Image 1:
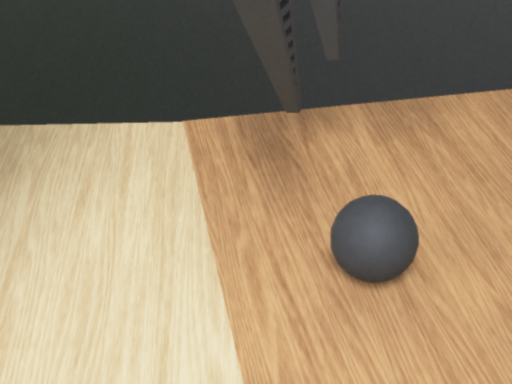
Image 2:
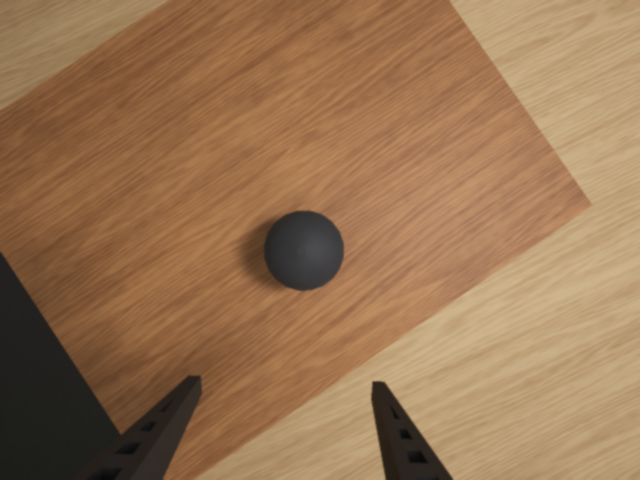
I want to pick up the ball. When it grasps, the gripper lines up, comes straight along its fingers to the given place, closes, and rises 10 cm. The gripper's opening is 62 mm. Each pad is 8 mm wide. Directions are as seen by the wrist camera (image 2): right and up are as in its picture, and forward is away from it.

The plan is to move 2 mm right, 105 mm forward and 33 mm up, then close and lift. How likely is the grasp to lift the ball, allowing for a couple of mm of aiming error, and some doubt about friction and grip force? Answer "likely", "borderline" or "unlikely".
borderline
